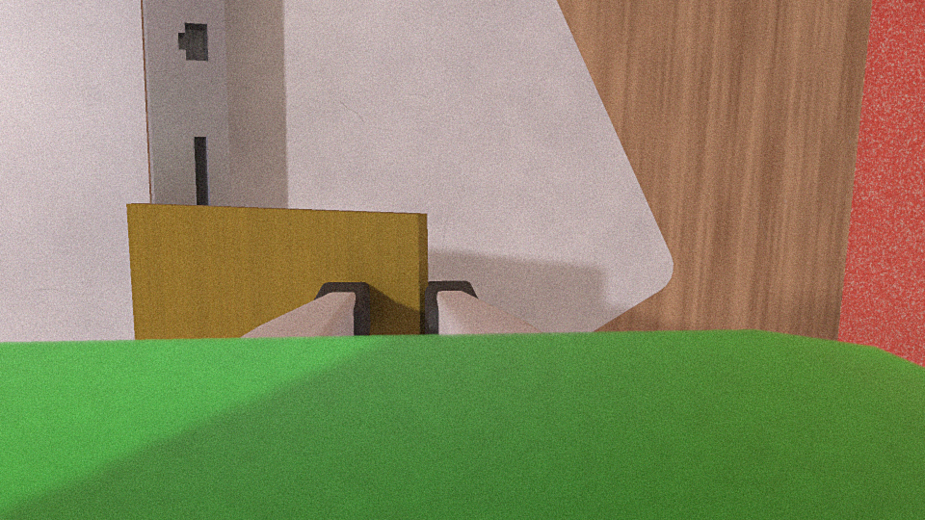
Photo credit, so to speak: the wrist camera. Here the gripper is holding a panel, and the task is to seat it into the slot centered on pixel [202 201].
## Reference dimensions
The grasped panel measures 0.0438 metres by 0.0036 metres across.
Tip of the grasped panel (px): [136, 282]
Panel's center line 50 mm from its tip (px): [265, 298]
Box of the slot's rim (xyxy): [194, 136, 210, 264]
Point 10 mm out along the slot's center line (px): [205, 202]
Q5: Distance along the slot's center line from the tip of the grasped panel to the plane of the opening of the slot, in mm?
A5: Hard to tell from nearly end-on: about 36 to 66 mm. A look from the side would help.
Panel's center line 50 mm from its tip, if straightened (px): [138, 317]
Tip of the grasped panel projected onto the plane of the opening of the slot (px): [135, 258]
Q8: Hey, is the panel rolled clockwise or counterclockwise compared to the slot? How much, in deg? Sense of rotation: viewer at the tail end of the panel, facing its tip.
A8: 0°
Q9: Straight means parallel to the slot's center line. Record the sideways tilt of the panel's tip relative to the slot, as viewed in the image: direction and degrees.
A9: Left, 35°
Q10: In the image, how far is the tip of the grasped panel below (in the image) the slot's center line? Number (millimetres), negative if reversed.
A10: 19
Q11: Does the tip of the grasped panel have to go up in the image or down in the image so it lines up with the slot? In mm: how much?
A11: Up, 19 mm
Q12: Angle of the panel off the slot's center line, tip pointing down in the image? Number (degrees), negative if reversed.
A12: 1
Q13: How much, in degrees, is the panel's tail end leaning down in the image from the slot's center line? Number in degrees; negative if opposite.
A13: -1
